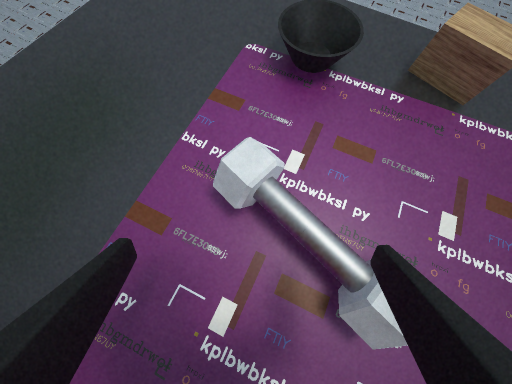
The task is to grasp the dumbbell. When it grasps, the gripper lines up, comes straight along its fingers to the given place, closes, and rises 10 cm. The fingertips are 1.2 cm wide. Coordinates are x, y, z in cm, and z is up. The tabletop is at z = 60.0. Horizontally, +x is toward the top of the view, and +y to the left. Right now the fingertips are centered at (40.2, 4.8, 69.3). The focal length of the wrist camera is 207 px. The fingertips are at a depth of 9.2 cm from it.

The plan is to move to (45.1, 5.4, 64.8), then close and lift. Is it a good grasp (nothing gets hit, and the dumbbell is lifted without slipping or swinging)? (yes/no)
no

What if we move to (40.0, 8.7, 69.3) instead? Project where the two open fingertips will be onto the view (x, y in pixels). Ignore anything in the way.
(43, 252) and (285, 258)

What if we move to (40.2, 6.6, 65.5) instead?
(138, 252) and (311, 257)

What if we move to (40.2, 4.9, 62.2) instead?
(182, 255) and (321, 258)

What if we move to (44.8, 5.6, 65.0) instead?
(168, 185) and (317, 189)

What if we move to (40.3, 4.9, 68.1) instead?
(145, 248) and (358, 253)

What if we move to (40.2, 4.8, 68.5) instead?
(142, 248) and (365, 254)

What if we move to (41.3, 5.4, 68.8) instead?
(131, 224) and (351, 229)

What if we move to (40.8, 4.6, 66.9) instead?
(163, 239) and (353, 244)
